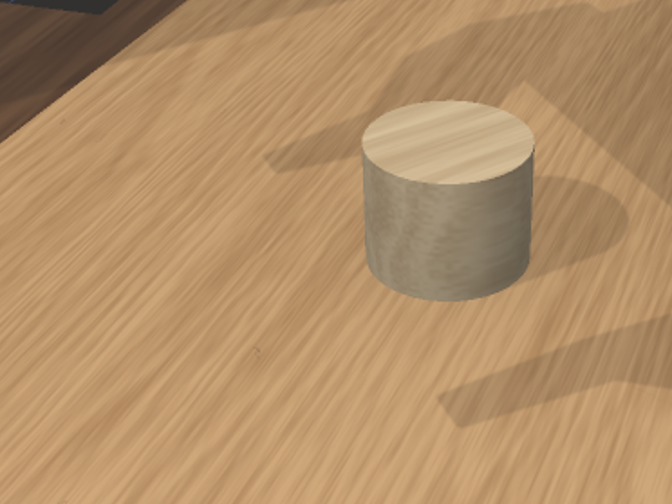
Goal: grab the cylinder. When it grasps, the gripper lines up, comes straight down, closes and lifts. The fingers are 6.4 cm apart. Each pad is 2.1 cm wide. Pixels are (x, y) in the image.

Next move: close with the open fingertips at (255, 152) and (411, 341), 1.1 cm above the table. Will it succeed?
No.
